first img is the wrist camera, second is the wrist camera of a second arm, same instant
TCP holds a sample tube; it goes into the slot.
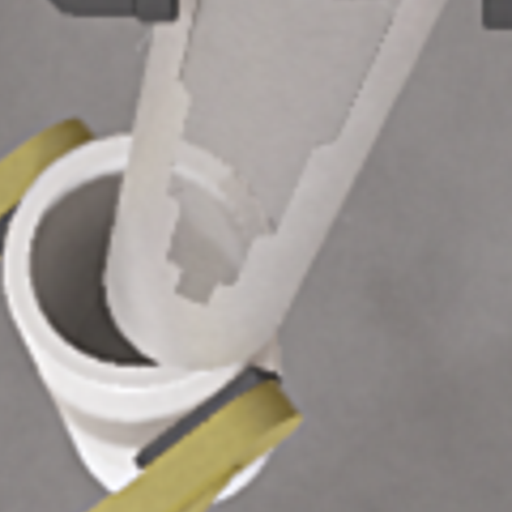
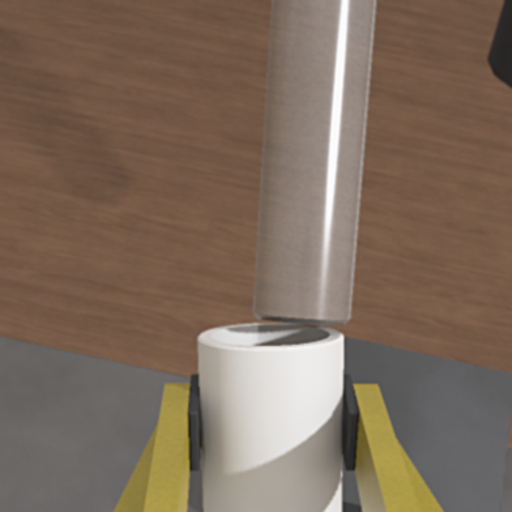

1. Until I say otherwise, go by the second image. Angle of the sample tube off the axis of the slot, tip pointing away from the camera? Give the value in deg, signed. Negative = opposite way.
-6
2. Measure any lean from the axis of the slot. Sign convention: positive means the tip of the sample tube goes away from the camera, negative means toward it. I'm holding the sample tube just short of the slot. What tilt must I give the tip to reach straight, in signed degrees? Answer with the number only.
6
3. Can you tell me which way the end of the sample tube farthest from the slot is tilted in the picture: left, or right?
Right
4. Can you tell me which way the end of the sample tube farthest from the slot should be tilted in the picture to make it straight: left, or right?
Left
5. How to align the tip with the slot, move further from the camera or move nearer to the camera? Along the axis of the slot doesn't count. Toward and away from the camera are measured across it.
Nearer
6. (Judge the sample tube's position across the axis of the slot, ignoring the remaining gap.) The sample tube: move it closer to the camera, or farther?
Closer
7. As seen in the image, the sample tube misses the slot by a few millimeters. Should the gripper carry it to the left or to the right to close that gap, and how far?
To the left, 5.4 mm
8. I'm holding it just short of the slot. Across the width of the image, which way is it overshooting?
To the right.
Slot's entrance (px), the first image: (138, 259)
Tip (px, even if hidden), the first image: (197, 282)
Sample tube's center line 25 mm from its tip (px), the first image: (222, 209)
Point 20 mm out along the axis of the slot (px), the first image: (122, 200)
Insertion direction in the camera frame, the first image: [-0.01, 0.33, 0.94]
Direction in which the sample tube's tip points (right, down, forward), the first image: [-0.14, 0.32, 0.94]
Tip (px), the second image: (301, 321)
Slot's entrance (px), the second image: (270, 334)
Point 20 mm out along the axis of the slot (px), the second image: (269, 217)
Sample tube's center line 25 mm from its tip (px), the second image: (311, 175)
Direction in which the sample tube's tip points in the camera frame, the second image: [-0.07, 0.98, 0.21]
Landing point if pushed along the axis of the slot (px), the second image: (301, 331)
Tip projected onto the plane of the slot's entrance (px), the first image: (198, 287)
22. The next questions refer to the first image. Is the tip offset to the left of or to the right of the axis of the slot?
Right
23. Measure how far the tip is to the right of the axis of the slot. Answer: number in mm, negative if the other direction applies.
5.0
